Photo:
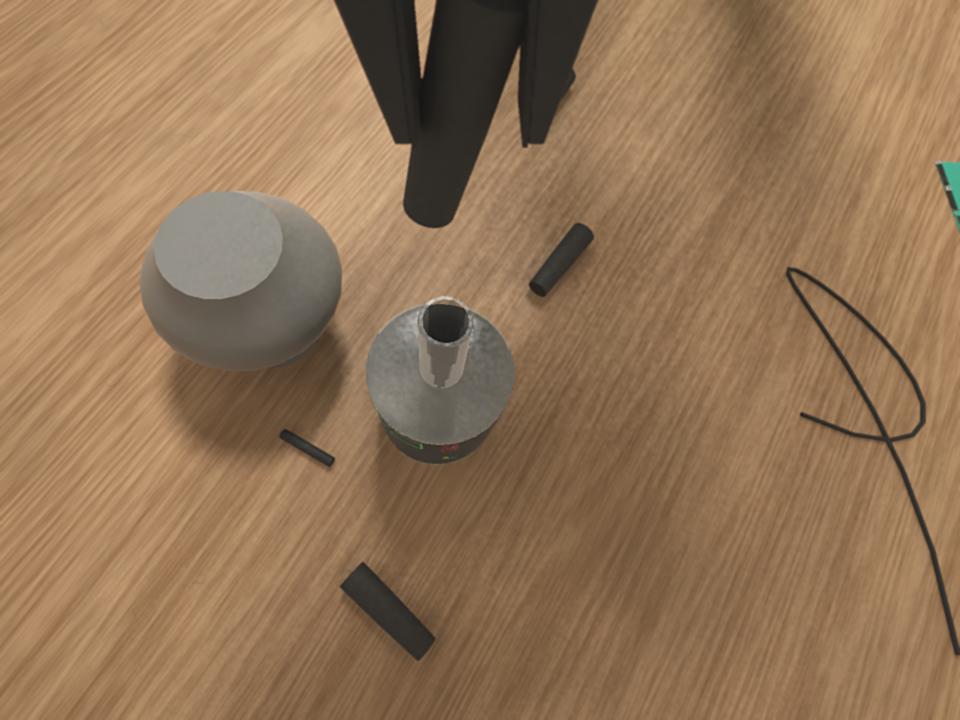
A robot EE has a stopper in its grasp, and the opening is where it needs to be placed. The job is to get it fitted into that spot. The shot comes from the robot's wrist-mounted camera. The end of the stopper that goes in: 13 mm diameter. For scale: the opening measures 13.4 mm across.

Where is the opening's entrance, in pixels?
(445, 320)

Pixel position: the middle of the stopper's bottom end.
(429, 207)

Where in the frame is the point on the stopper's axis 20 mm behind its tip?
(450, 129)

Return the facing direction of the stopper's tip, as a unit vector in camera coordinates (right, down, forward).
[-0.28, 0.46, 0.84]

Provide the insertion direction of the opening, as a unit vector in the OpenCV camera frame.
[-0.11, 0.30, 0.95]

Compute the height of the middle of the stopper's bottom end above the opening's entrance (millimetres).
44.2 mm

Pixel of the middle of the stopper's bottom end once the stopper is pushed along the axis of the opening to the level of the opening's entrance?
(428, 295)

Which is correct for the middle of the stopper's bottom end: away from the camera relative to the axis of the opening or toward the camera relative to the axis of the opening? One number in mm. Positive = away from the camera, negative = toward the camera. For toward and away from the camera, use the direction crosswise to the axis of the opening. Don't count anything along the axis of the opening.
7.8

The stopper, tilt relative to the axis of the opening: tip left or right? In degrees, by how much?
left, 10 degrees

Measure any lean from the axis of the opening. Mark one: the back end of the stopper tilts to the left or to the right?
right

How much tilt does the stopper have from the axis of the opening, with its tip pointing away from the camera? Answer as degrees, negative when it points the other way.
-11

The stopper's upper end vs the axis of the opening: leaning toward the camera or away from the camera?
away

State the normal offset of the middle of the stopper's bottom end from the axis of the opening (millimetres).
9.4 mm
